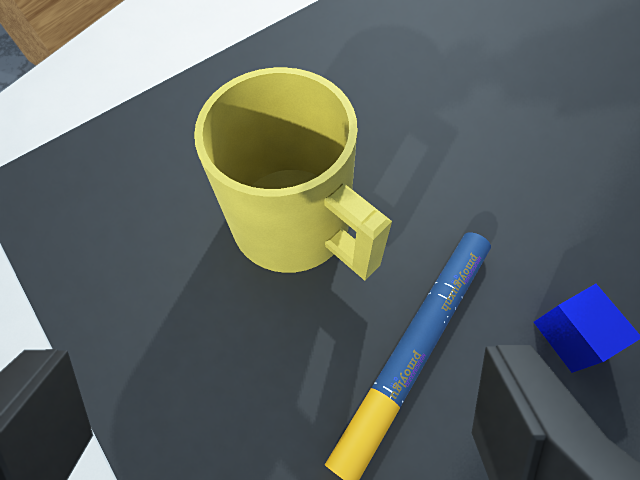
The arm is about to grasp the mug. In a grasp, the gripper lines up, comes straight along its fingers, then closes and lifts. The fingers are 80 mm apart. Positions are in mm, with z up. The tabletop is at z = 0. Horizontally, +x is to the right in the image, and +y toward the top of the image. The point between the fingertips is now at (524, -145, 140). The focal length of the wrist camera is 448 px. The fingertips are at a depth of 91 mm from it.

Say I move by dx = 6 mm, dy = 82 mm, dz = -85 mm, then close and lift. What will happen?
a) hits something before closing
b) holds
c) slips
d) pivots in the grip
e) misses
b

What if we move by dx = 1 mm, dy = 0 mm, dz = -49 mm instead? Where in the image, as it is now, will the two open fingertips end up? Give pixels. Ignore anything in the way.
(167, 414) and (433, 412)

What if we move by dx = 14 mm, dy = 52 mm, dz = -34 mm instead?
(215, 239) and (465, 236)

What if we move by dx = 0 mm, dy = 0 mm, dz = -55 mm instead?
(169, 416) and (424, 414)

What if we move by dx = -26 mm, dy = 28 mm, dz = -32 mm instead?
(73, 307) and (342, 304)
